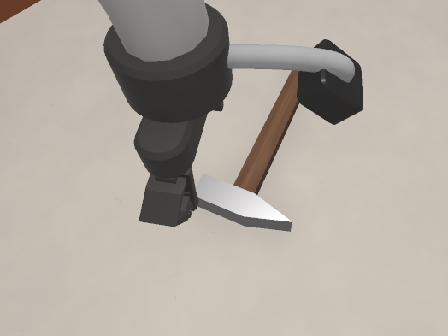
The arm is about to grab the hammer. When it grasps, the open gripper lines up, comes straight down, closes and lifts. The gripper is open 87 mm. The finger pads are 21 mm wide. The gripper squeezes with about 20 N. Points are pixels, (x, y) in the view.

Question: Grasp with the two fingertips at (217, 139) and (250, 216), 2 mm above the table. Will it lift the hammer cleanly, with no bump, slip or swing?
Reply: No.
